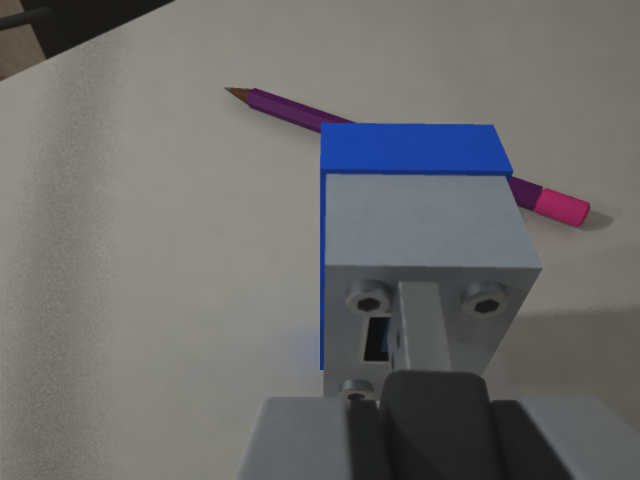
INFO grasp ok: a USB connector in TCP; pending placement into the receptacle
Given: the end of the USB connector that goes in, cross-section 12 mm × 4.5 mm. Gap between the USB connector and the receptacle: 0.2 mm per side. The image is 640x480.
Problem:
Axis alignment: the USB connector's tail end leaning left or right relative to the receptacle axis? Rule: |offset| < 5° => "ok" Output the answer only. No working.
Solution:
ok
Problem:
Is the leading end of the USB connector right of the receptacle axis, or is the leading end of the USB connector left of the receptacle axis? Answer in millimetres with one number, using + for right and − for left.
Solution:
4
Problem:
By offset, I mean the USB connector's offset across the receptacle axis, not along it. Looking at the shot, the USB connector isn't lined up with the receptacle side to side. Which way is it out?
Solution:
Right
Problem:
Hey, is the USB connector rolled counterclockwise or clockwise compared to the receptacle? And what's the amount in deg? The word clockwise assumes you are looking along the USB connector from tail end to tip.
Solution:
0°
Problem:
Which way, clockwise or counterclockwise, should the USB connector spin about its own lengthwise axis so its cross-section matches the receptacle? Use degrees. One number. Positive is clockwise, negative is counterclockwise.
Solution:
0
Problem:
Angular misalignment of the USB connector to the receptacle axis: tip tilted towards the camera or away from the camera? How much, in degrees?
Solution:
0°
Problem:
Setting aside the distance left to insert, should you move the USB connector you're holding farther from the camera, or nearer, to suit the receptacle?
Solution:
Farther
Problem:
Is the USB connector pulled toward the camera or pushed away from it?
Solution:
pulled
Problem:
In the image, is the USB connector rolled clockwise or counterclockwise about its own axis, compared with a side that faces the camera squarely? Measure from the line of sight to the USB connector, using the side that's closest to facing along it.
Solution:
Clockwise
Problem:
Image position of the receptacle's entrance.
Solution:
x=383, y=340
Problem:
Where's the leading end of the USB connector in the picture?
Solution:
x=410, y=310
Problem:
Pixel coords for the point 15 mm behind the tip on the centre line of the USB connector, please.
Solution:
x=425, y=436
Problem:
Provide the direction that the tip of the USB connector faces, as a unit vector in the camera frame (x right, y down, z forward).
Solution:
[0.04, -0.73, 0.68]
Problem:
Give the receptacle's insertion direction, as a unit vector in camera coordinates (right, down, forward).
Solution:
[0.02, -0.73, 0.68]
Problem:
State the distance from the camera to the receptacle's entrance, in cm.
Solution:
6.8 cm
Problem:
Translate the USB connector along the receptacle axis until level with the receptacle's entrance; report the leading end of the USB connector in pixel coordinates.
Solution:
x=408, y=294
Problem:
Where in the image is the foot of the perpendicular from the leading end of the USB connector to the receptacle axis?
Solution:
x=384, y=356
